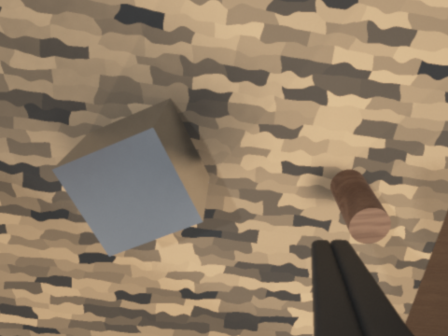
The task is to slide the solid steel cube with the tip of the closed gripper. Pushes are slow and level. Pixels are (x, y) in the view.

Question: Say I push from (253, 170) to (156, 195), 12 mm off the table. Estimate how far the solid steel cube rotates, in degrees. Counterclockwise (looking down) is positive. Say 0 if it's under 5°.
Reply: -47
